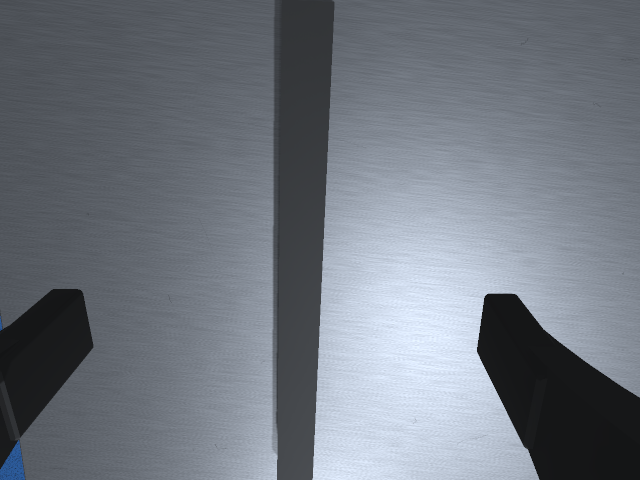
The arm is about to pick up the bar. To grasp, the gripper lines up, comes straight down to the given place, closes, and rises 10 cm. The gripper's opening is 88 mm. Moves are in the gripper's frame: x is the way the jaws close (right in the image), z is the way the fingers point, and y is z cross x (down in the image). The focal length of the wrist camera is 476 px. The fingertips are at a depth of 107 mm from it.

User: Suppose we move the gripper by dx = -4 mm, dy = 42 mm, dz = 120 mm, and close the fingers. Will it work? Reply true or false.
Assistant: true

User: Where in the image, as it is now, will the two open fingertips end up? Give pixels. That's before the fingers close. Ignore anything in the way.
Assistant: [210, 267] and [389, 269]

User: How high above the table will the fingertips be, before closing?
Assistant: 8 mm
